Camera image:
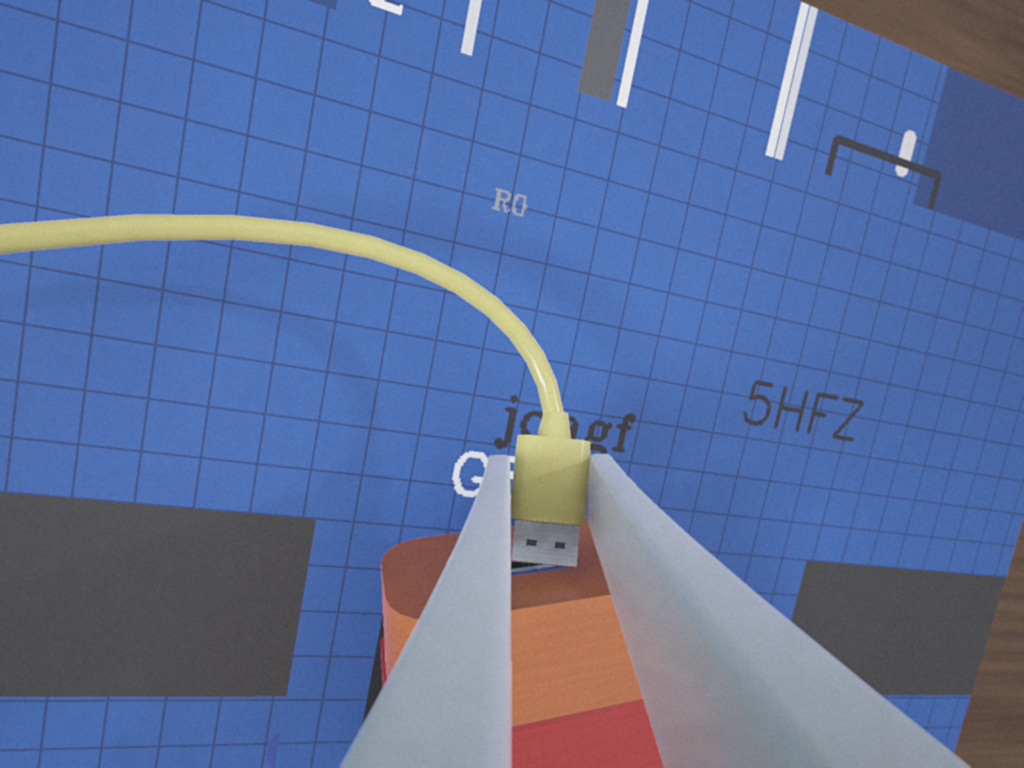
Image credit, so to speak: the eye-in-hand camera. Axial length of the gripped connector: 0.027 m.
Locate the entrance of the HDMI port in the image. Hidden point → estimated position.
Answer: [532, 564]
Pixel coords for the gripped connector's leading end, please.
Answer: [543, 563]
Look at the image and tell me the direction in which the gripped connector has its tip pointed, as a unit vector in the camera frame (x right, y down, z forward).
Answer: [-0.10, 0.98, -0.17]
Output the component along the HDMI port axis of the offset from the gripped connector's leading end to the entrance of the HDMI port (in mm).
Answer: 2.6 mm
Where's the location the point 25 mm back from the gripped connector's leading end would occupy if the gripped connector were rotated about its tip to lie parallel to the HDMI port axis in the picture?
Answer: [543, 452]
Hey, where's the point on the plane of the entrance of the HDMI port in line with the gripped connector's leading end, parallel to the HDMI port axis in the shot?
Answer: [543, 574]
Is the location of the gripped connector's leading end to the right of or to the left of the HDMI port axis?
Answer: right
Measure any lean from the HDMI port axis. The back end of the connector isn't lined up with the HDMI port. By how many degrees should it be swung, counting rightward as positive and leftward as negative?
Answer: -5°
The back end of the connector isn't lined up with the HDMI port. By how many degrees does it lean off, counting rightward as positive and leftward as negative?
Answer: +5°
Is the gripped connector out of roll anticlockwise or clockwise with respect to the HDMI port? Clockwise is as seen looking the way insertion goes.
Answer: clockwise
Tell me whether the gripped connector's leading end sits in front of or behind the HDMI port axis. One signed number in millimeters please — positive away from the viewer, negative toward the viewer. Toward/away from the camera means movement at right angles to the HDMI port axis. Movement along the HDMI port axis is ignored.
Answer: -4.5
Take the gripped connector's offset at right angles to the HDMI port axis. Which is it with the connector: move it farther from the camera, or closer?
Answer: Move it farther from the camera, 4.5 mm.
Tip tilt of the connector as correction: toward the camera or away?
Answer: As correction, the tip should be tilted 19° away from the camera.
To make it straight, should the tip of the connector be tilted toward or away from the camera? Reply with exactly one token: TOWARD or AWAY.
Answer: AWAY
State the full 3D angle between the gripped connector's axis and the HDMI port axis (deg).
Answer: 20°
